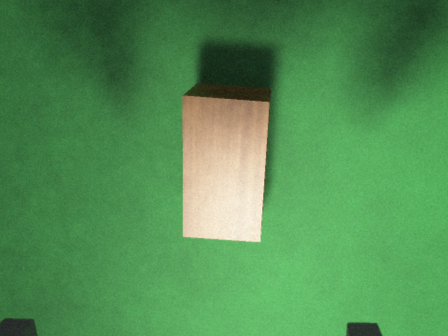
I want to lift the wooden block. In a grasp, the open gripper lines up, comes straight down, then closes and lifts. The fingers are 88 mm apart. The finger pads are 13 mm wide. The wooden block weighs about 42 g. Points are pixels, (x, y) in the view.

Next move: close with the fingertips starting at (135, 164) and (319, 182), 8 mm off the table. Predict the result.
It's held firmly, and lifts cleanly.
